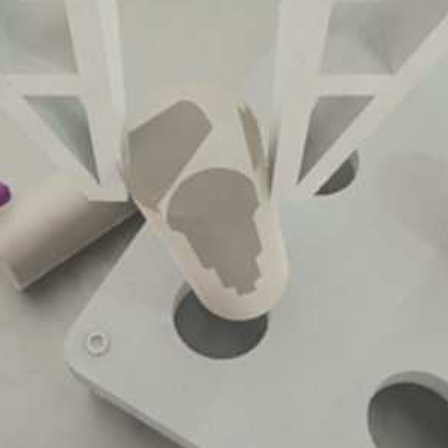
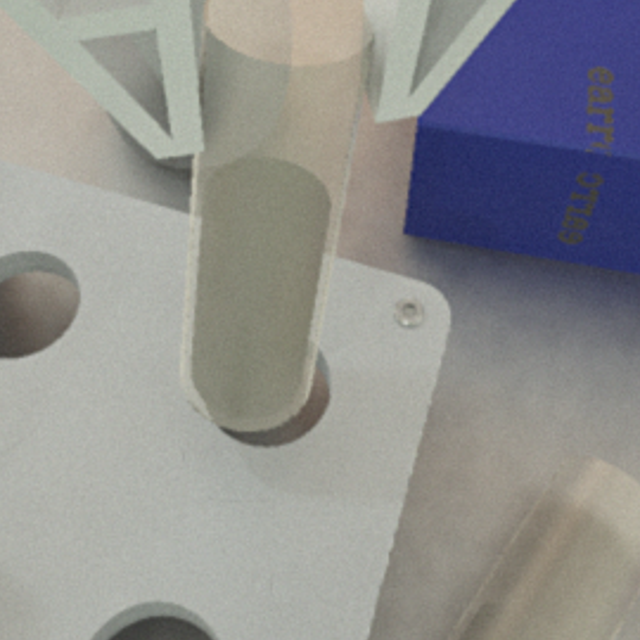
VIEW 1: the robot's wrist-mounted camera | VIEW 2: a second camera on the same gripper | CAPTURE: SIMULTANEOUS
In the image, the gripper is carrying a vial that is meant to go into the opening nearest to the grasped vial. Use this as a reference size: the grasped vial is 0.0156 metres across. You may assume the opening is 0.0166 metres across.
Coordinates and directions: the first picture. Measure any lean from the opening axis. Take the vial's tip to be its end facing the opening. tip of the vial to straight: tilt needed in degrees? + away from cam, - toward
-11.5°
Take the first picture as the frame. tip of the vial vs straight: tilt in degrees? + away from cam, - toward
+11.5°
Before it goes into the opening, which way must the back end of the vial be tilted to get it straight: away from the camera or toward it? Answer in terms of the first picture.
The back end must be tilted 11.5° away from the camera.
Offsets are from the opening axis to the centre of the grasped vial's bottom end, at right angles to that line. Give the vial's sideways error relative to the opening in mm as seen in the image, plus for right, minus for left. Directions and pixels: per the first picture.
+2.7 mm
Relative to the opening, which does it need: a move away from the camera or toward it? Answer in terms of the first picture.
toward
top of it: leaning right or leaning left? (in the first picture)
left
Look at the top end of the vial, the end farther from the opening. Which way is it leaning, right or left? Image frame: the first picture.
Left
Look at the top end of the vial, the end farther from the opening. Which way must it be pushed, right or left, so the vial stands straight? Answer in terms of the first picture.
Right
